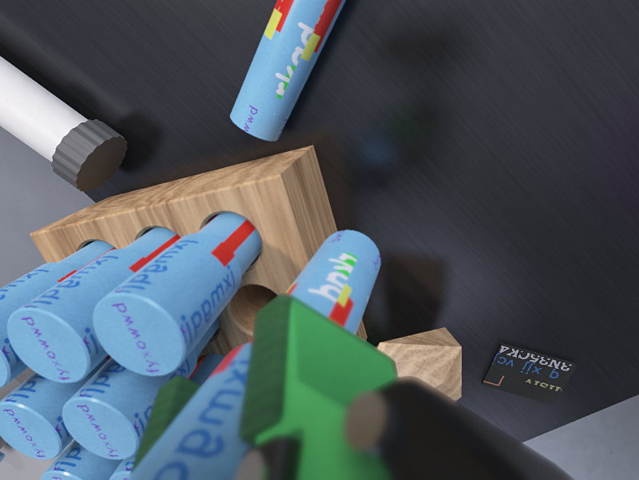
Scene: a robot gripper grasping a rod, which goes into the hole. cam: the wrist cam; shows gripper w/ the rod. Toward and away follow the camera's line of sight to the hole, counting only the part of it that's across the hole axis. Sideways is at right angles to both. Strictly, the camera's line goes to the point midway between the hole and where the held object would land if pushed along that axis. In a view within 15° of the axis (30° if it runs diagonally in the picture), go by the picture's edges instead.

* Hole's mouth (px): (257, 311)
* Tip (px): (349, 259)
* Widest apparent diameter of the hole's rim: 59 px
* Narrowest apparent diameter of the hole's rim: 46 px
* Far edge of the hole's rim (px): (247, 331)
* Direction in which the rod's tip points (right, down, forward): [0.29, -0.36, 0.89]
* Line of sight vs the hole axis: 40 degrees
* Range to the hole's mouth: 14.6 cm
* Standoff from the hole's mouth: 1.0 mm
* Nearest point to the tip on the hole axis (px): (256, 313)
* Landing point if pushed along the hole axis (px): (350, 257)

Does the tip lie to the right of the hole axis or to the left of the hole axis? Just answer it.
Right

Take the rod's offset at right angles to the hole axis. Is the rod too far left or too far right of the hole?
right

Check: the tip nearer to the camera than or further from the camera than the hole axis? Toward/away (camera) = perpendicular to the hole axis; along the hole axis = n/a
Nearer

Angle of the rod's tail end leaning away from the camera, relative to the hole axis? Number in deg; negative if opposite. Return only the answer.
-1

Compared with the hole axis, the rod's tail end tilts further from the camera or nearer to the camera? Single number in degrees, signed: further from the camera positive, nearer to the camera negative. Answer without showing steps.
-1

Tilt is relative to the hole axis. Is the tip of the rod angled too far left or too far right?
Too far right
